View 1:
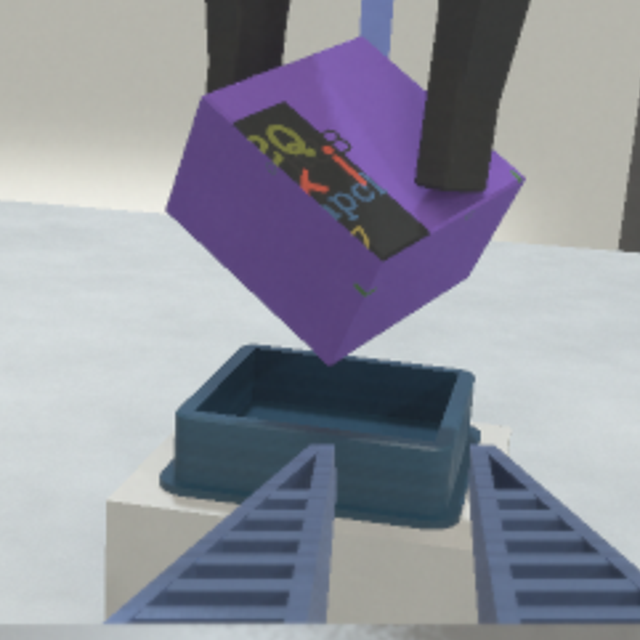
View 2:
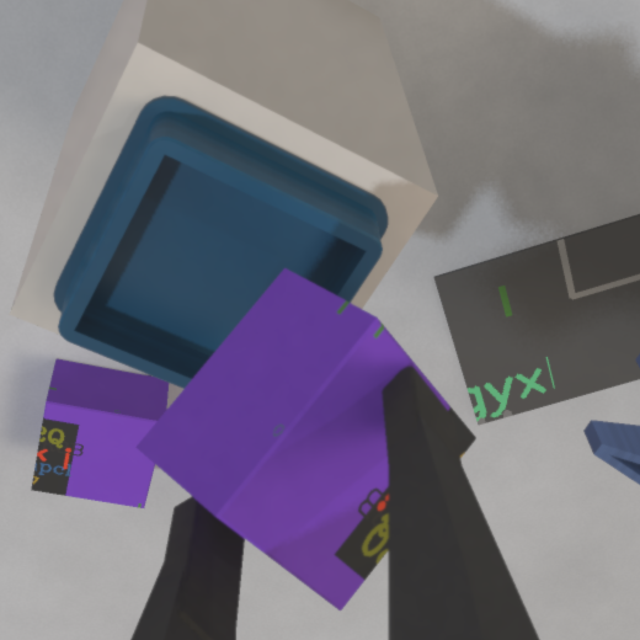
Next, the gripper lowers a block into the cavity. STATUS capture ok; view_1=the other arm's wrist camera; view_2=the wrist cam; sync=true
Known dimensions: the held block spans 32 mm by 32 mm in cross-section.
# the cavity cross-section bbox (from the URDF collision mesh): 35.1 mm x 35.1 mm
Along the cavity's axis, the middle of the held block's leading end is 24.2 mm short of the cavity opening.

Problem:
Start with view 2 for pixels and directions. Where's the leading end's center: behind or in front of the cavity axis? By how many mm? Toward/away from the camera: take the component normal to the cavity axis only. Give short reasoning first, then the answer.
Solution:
View 2: leading end at x=270, y=412, cavity at x=218, y=291
View 1: leading end at x=321, y=247, cavity at x=336, y=390
Let g be the gap along the axis, d the offset away from view 2's camera, and s the offset to the right in view 2
s ≈ 7.9 mm
In view 2 it looks 17.5 mm out along the axis: 0.51 g + 0.86 d - 0.04 s = 17.5
In view 1 it looks 20.1 mm out along the axis: 0.95 g - 0.09 d - 0.29 s = 20.1
Solving: g = 24.2 mm, d = 6.4 mm
Answer: 6.4 mm behind

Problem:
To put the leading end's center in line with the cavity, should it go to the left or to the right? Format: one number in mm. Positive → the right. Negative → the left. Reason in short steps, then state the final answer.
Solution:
Leading end at x=270, y=412, cavity at x=218, y=291
Gap along the axis ≈ 24.2 mm
Pushed straight in, it lands at x=267, y=324
Its miss has a component of 48.8 px to the right
Scale that way ≈ 6.14 px/mm
Offset = 48.8 / 6.14 = 7.9 mm
Answer: -7.9

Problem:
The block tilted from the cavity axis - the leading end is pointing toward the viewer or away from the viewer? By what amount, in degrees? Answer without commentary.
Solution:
8° away

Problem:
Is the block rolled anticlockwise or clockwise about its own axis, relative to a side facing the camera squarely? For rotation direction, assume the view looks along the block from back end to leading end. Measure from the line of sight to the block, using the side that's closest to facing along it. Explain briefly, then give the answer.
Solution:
Across its leading end, its midline runs from x=202, y=495 to x=336, y=331
Square to the camera, that would run from x=209, y=499 to x=331, y=326
So it's rolled about 6° clockwise
Answer: Clockwise

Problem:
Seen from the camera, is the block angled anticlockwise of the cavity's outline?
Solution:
No

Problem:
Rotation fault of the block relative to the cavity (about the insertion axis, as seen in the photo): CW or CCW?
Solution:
CW

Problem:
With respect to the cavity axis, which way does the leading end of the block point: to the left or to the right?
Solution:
Left

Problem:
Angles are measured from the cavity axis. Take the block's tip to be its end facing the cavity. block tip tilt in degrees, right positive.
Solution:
-34

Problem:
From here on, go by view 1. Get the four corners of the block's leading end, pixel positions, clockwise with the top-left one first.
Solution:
x=168, y=213, x=316, y=146, x=463, y=278, x=328, y=365

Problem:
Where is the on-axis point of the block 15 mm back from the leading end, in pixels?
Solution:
x=357, y=169

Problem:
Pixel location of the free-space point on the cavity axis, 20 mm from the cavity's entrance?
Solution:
x=345, y=264

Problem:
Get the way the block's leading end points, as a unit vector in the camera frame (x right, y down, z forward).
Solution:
[-0.36, 0.60, 0.71]

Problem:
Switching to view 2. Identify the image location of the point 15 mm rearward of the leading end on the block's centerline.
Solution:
x=332, y=456

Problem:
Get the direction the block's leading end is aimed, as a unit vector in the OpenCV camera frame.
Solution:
[-0.61, -0.39, 0.70]

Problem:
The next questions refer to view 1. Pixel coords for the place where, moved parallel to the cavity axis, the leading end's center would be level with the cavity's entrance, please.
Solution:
x=311, y=408
